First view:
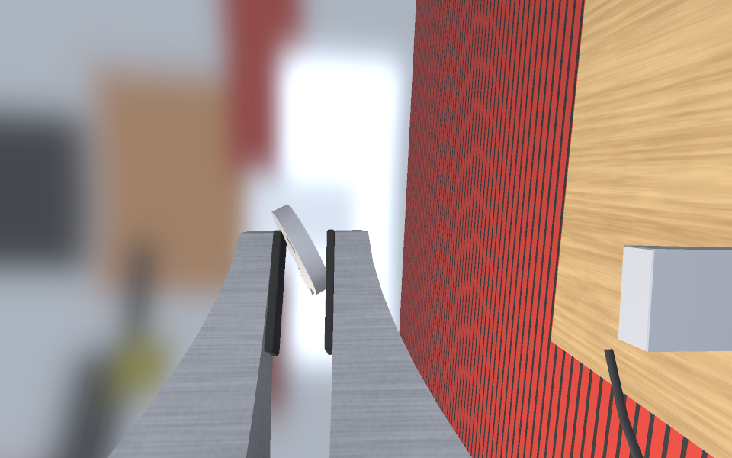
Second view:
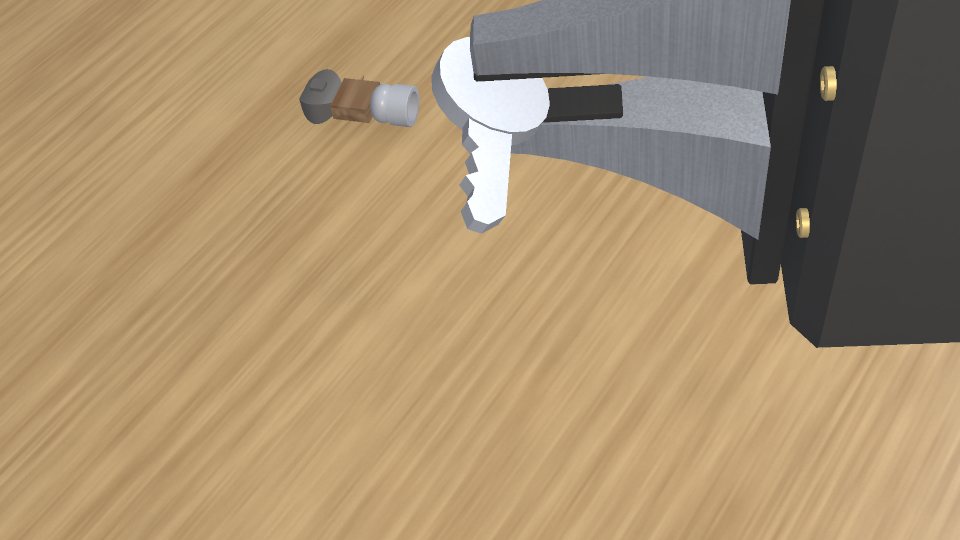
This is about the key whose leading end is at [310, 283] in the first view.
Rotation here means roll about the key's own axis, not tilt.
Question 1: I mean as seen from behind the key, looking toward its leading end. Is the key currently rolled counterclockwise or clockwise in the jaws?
counterclockwise
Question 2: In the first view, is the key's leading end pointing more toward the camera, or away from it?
away
